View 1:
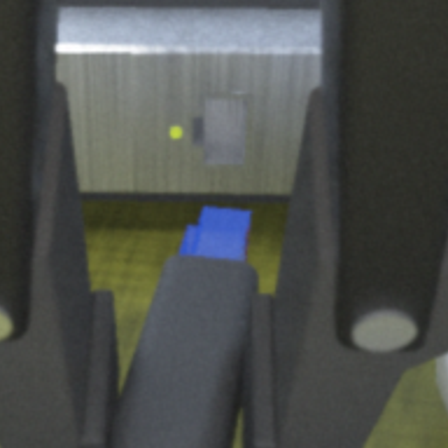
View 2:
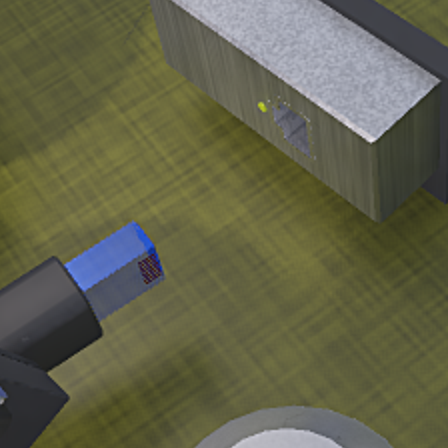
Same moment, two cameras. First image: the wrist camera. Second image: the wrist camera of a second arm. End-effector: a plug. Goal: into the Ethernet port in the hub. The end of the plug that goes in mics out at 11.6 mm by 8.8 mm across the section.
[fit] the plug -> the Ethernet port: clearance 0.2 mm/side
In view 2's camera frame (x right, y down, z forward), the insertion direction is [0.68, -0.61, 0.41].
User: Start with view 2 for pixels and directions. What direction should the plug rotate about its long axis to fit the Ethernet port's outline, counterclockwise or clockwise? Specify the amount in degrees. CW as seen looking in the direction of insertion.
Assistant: 0.5 degrees counterclockwise
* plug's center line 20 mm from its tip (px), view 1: (204, 325)
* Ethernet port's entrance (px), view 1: (225, 132)
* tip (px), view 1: (225, 243)
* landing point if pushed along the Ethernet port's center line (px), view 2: (292, 126)
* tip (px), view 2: (150, 249)
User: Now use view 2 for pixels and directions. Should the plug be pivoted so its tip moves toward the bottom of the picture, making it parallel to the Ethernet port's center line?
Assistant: no
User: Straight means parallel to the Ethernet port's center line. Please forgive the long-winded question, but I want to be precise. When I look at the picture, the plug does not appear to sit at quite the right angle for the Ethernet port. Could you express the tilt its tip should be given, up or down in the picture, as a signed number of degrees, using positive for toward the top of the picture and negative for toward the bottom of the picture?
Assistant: +8.1°
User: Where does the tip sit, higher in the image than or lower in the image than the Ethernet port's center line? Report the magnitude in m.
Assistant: 0.0009 m higher
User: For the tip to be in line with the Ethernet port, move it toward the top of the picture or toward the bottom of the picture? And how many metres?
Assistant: 0.0009 m down
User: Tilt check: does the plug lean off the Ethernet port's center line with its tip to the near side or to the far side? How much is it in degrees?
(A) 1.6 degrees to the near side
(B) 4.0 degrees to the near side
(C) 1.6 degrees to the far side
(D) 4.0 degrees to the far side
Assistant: B
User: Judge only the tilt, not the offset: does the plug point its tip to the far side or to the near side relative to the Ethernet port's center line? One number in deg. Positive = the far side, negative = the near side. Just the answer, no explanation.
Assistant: -4.0
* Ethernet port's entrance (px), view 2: (294, 129)
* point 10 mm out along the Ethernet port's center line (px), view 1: (226, 160)
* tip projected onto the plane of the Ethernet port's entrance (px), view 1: (221, 129)
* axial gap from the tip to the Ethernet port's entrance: 0.0360 m
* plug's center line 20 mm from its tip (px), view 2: (56, 310)
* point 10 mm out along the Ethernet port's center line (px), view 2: (257, 162)
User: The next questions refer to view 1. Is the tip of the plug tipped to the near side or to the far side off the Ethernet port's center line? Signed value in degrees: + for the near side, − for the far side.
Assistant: -1.4
